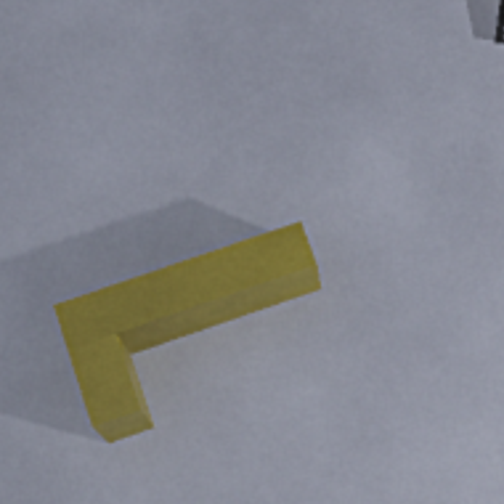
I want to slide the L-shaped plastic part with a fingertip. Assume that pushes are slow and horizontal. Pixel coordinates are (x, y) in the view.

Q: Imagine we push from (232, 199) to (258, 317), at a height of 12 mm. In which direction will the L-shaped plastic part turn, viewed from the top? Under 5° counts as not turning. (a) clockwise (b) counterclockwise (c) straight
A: a
